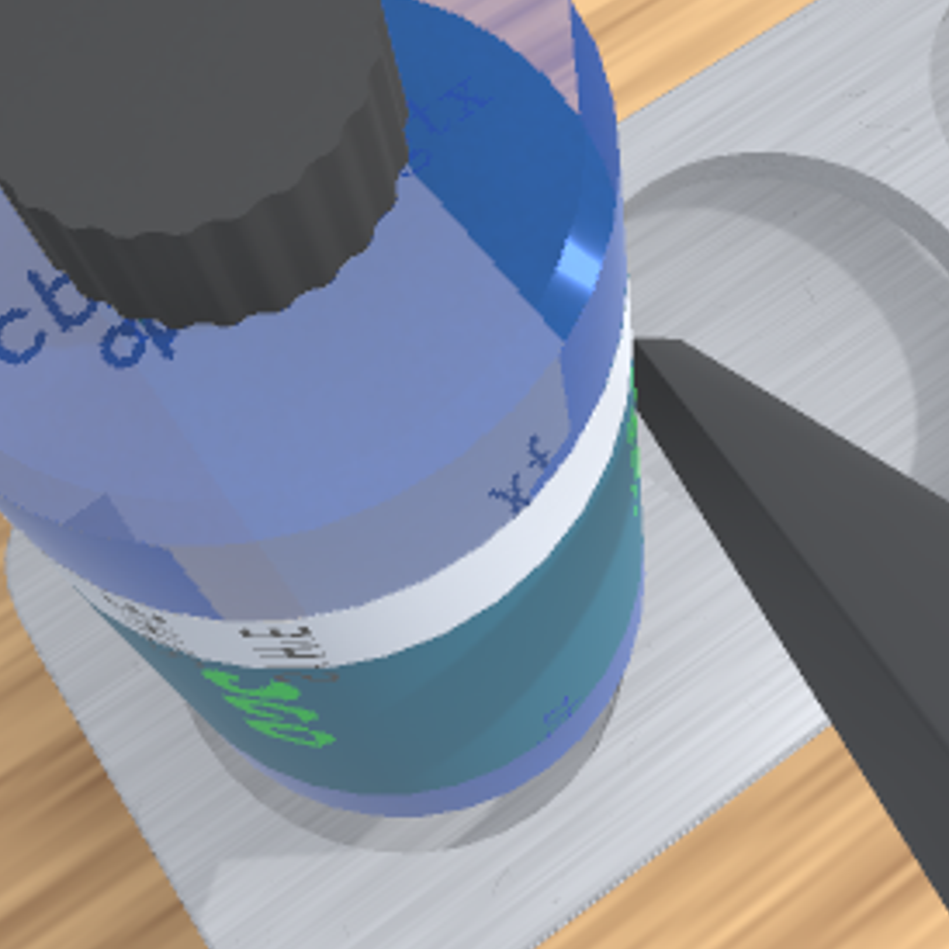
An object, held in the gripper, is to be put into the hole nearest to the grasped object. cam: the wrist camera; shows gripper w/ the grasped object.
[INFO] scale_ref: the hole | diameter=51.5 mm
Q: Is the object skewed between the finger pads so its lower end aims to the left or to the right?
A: Right
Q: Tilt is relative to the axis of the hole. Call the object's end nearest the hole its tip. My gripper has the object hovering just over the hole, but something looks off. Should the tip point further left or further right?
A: Further left.
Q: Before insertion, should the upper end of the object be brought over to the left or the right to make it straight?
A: right
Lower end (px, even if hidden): [398, 565]
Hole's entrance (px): [394, 606]
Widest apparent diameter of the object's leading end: 439 px
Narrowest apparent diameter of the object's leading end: 433 px
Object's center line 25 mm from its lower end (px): [362, 484]
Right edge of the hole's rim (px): [626, 650]
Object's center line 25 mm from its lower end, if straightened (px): [409, 486]
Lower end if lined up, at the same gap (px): [400, 568]
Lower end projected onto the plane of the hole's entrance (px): [392, 604]
